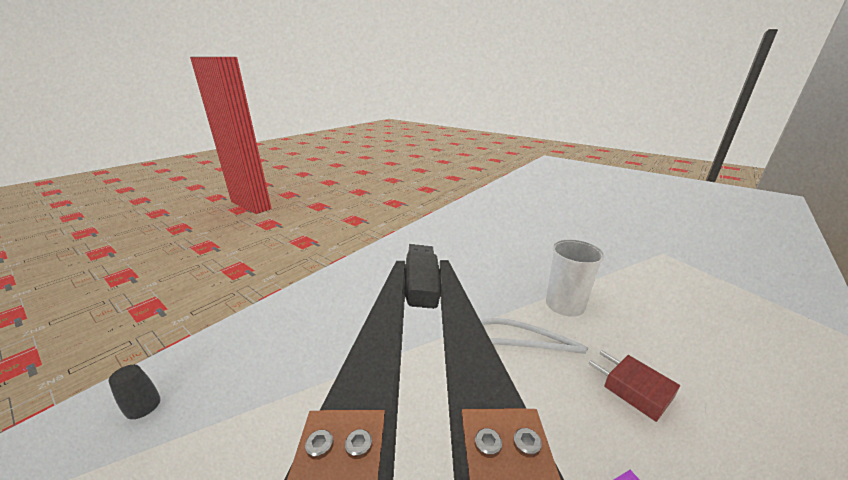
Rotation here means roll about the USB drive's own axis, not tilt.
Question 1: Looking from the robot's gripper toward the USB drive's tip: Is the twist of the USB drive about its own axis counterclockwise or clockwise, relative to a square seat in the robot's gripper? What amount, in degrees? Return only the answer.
Clockwise, 8°
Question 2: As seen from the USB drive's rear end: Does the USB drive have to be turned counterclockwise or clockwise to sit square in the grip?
Counterclockwise
